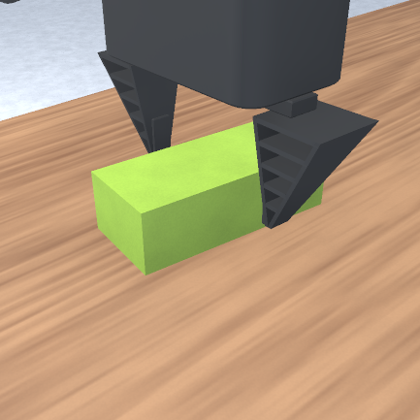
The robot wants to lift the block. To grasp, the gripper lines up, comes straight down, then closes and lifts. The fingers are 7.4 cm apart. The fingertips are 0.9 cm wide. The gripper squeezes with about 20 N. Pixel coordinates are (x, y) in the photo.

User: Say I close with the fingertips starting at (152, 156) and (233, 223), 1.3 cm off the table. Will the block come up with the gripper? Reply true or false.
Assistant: true
